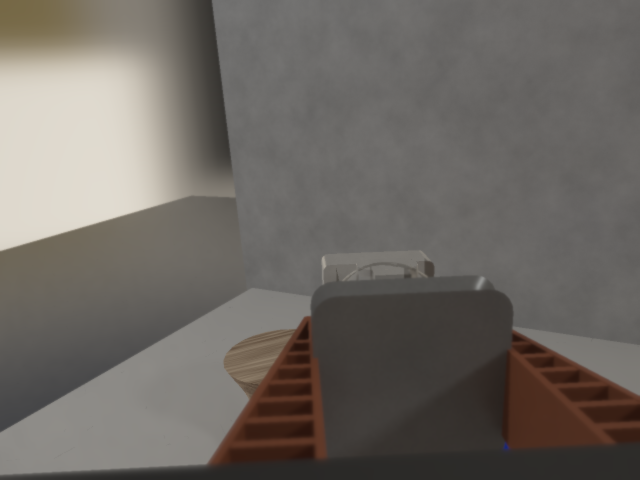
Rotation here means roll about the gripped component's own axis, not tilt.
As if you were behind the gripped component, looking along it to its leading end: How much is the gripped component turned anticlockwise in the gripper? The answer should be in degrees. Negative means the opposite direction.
0
